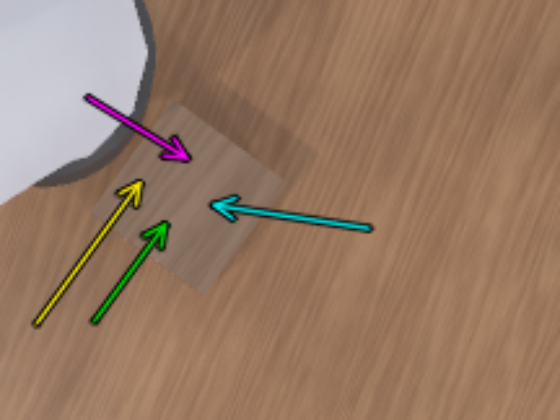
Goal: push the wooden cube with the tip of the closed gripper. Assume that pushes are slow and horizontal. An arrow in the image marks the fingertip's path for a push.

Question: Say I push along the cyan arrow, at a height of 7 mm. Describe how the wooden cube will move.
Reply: It slides along with almost no turn.
